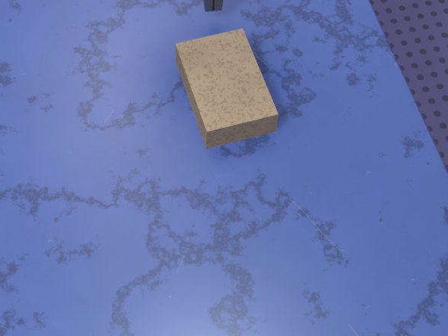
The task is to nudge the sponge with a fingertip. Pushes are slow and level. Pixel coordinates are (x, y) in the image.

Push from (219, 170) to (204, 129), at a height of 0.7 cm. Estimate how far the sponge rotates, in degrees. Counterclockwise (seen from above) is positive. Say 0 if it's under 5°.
-12
